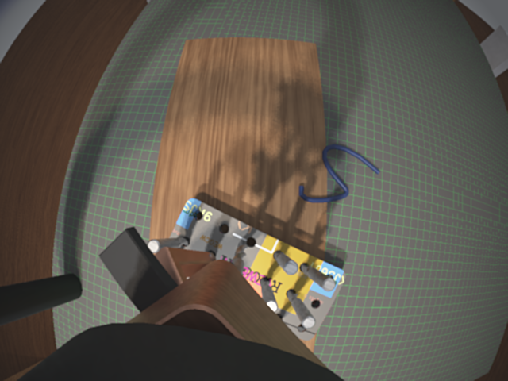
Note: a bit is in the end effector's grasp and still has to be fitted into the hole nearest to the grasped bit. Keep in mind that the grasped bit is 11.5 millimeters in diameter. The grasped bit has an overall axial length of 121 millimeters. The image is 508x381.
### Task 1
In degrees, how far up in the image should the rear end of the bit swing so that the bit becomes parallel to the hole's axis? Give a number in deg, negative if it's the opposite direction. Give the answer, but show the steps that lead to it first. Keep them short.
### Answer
Leading end at (243, 244)
50 mm back along its center line: (239, 257)
If it were straight, that would be at (241, 248)
The difference has a component of 9.9 px down in the image
At about 1.06 px/mm, that's 9.9 / 1.06 = 9.3 mm
Its rear end leans asin(9.3 / 50) = 11° that way, so its leading end points up in the image
=> 11
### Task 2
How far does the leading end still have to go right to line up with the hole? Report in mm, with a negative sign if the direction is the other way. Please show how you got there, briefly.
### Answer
Leading end at (243, 244), hole at (251, 242)
Gap along the axis ≈ 2.2 mm
Pushed straight in, it lands at (243, 244)
Its miss has a component of 7.8 px left
Scale that way ≈ 0.87 px/mm
Offset = 7.8 / 0.87 = 9.0 mm
=> 9.0
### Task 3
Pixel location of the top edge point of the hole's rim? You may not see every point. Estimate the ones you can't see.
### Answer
(251, 237)
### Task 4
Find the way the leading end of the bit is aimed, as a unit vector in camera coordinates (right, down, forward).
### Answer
[0.04, -0.06, 1.00]
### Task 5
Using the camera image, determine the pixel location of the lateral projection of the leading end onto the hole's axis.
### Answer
(251, 242)
